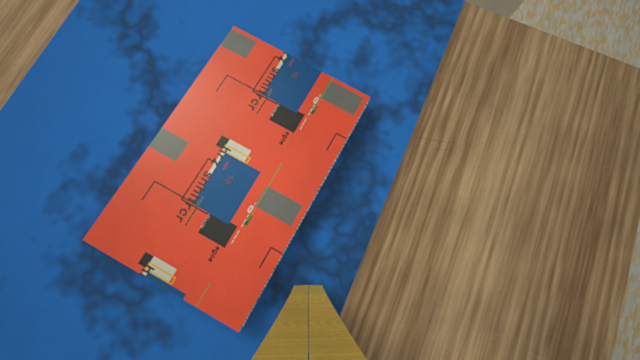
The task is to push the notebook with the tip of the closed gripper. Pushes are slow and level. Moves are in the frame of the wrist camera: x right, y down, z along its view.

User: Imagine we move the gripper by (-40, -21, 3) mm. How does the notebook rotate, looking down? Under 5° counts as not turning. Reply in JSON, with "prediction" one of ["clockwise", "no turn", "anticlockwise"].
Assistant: {"prediction": "clockwise"}

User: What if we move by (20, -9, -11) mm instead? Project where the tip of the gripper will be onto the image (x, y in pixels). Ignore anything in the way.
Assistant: (349, 288)

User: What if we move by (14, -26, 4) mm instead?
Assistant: (334, 246)
